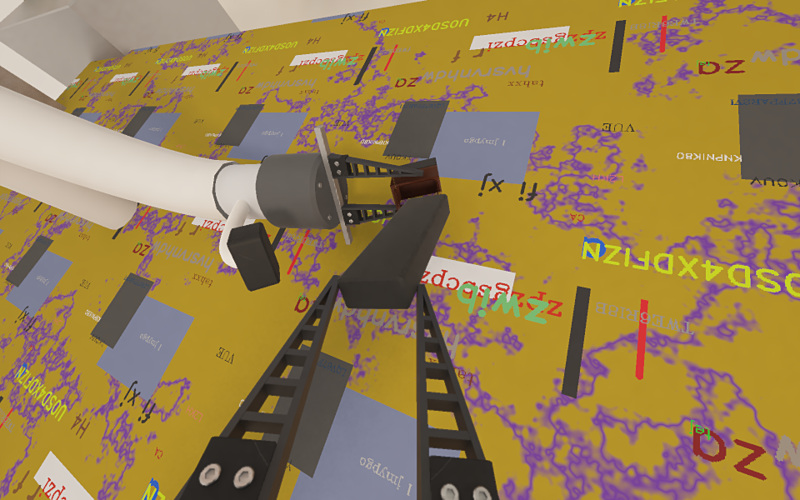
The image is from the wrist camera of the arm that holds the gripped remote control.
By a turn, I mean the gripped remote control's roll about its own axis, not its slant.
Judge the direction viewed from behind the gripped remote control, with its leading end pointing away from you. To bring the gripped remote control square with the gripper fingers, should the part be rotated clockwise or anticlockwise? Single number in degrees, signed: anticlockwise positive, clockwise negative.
-20

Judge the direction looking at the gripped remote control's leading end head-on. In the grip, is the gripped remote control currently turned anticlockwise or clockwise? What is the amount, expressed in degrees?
20° clockwise

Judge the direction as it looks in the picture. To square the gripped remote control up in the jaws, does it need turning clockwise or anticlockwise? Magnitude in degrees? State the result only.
20° clockwise
